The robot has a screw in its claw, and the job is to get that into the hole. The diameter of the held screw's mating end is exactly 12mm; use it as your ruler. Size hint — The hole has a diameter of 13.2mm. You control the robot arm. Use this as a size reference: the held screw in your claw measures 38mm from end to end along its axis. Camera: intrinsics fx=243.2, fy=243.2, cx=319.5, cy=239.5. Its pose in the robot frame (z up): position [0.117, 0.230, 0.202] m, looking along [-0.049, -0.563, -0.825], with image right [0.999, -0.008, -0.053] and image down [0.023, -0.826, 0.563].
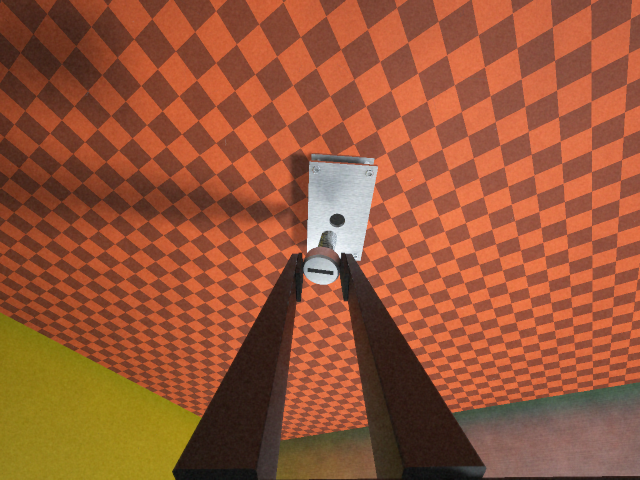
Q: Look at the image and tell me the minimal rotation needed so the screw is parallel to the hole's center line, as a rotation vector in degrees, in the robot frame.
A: [1, 6, 0]
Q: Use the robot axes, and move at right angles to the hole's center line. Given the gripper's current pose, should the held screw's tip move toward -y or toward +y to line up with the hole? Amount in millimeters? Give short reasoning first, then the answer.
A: Move to the right ≈ 6.0 mm, along [1.00, 0.01, 0.00]
Move further from the camera ≈ 4.9 mm, along [0.01, -1.00, 0.00]
y: 6.0 × 0.01 + 4.9 × -1.0 = -4.8 mm
Answer: -y, 4.8 mm
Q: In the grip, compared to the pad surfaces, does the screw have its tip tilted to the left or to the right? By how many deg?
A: Right, 10°
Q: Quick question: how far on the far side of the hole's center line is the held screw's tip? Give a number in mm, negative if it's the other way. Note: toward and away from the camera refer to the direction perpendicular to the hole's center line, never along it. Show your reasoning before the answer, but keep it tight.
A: Tip at x=329, y=236, hole at x=337, y=220
Gap along the axis ≈ 32.2 mm
Pushed straight in, it lands at x=330, y=215
Its miss has a component of 5.2 px nearer to the camera
Scale that way ≈ 1.05 px/mm
Offset = 5.2 / 1.05 = 5.0 mm
Answer: -5.0
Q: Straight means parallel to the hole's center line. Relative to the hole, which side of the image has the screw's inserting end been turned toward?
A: Right
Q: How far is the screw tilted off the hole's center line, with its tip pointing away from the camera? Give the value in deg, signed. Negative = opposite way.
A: 1
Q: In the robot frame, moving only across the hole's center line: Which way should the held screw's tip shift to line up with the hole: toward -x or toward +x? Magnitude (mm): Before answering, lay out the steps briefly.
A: Move to the right ≈ 6.0 mm, along [1.00, 0.01, 0.00]
Move further from the camera ≈ 4.9 mm, along [0.01, -1.00, 0.00]
x: 6.0 × 1.0 + 4.9 × 0.01 = 6.0 mm
Answer: +x, 6.0 mm
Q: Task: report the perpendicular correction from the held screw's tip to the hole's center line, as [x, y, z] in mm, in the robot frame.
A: [6.1, -4.8, 0.0]
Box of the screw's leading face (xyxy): [321, 230, 337, 243]
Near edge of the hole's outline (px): x=337, y=213
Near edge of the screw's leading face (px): x=329, y=230
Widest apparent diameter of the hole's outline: 16 px
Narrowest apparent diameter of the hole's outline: 14 px
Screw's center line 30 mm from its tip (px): x=322, y=262
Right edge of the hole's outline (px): x=345, y=220
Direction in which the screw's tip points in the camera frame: [0.17, -0.54, 0.83]
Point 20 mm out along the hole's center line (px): x=337, y=233
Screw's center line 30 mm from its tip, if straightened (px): x=328, y=263
